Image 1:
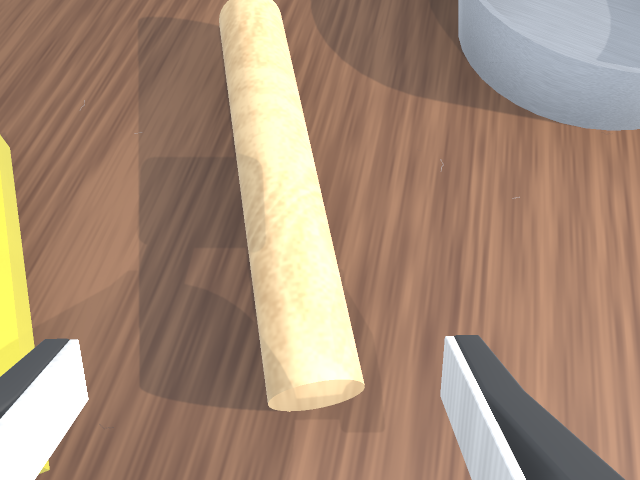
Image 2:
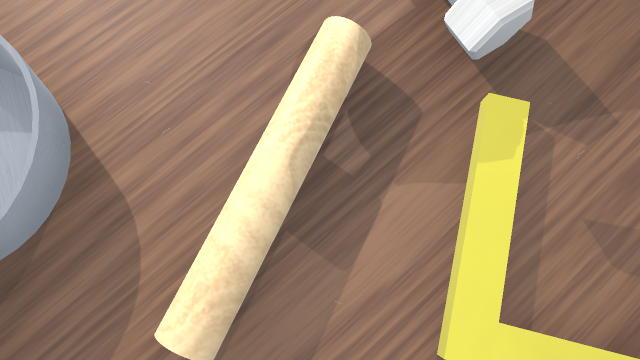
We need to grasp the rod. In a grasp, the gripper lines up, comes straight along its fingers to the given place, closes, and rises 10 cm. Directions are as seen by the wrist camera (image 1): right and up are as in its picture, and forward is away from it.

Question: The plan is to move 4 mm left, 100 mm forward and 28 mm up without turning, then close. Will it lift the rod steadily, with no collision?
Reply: No
